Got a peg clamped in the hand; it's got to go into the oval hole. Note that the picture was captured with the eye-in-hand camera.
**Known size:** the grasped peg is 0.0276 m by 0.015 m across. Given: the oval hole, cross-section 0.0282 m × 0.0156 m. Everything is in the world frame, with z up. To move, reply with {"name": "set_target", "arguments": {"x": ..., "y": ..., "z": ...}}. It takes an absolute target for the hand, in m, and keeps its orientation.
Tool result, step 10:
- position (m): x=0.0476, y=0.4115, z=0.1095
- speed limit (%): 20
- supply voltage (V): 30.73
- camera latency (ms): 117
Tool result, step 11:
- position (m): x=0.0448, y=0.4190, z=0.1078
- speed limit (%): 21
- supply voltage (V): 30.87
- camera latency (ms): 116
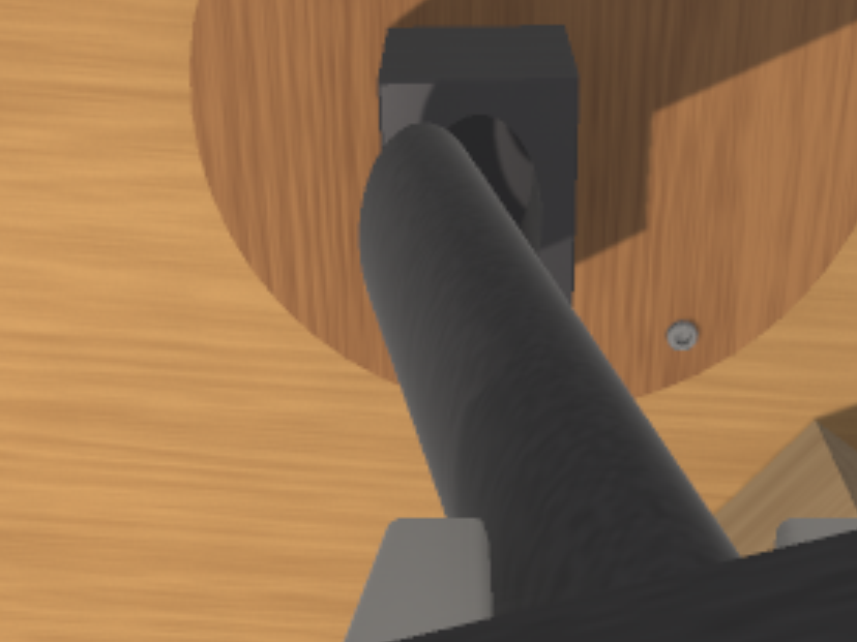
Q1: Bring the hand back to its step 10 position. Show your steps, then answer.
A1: Now at x=0.0448, y=0.4190, z=0.1078
Move by x=0.0028, y=-0.0075, z=0.0017
x: 0.0448 + 0.0028 = 0.0476
y: 0.4190 - 0.0075 = 0.4115
z: 0.1078 + 0.0017 = 0.1095
Final answer: {"name": "set_target", "arguments": {"x": 0.0476, "y": 0.4115, "z": 0.1095}}
